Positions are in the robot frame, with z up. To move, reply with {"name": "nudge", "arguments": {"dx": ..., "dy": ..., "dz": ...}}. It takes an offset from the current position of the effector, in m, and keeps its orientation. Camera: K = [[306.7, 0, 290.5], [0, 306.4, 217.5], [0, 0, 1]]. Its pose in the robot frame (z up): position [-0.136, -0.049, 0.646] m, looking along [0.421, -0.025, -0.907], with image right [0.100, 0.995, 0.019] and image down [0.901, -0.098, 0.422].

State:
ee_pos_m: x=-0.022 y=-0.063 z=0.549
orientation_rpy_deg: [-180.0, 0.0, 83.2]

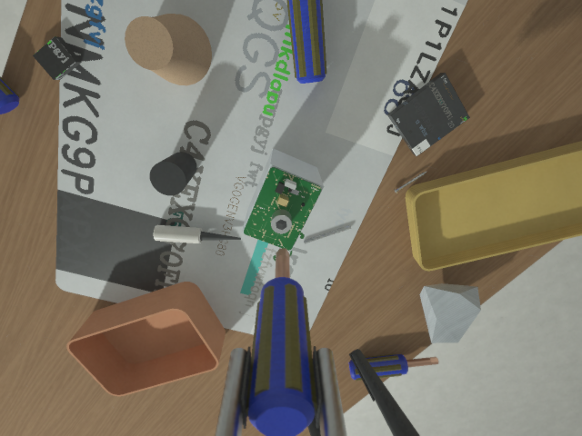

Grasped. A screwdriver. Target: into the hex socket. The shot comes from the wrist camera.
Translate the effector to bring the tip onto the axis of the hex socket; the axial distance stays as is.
{"name": "nudge", "arguments": {"dx": -0.003, "dy": -0.001, "dz": 0.000}}
